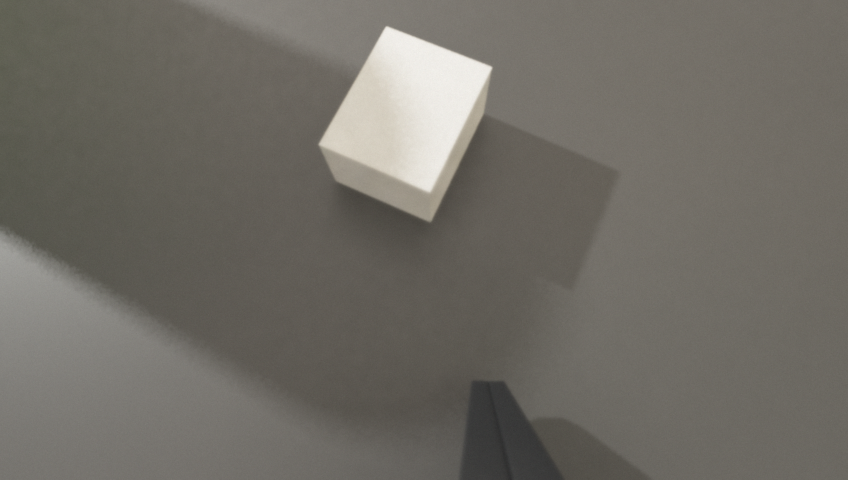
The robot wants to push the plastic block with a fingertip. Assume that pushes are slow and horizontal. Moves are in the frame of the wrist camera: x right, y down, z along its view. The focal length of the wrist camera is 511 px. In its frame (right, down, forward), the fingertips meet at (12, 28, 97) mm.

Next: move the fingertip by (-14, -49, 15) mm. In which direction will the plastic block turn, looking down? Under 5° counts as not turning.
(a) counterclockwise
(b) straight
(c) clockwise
b
